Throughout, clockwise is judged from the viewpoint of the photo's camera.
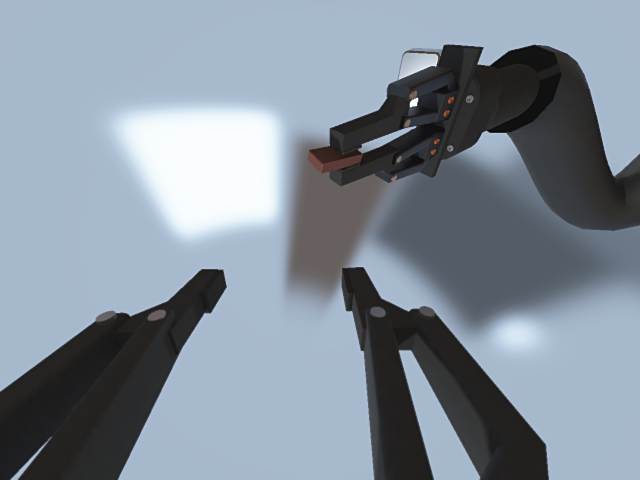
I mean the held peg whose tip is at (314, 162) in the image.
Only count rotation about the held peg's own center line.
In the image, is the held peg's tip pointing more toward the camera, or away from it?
toward
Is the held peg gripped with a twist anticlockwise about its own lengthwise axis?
no
